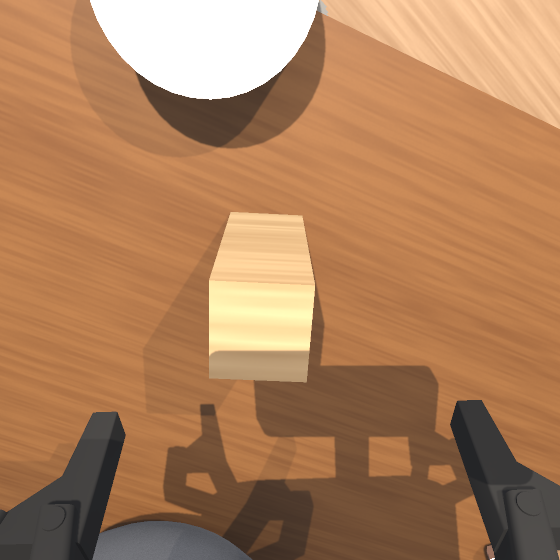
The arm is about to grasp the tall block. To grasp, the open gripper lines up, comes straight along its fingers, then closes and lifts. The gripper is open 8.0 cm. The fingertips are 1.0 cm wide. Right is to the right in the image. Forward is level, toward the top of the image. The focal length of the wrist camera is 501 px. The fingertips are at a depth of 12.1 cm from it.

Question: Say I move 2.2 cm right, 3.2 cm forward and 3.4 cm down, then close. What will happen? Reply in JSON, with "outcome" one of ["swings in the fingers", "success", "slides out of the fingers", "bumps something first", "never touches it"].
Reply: {"outcome": "bumps something first"}

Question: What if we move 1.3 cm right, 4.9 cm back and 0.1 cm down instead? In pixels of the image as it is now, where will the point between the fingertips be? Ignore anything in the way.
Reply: [332, 556]

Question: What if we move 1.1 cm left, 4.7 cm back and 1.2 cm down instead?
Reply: [247, 519]
